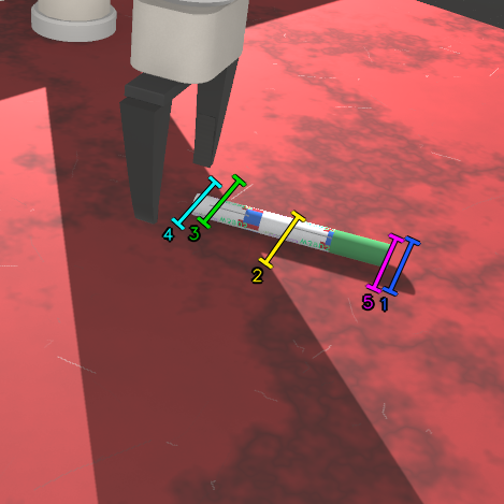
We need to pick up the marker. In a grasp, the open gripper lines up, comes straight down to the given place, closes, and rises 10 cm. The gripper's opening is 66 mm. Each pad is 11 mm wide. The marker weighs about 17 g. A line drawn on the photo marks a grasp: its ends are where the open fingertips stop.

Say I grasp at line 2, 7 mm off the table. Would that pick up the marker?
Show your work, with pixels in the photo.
Open fingertips: [265, 263] and [298, 216]
Way in: clear.
The fingers overlap it by 9 mm from their tips.
Width at the pads: 15 mm
Once gripped, the pads press on it head-on.
Weight: about 17 g
Center of mass: [290, 229], 1 mm horizontally from the middle of where it's gripped
The pads can hold that.
Answer: Yes.
